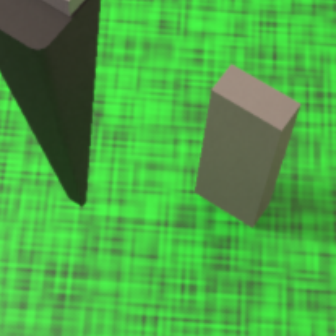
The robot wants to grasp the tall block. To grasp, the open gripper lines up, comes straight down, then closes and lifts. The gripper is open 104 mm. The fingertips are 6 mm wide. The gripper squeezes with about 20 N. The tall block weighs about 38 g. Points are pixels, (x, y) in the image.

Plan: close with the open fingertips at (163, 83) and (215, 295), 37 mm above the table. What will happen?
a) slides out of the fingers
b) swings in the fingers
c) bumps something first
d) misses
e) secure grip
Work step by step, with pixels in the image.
Way in: clear.
Between the pads: nothing. They close 6 mm to the side of it.
Answer: d
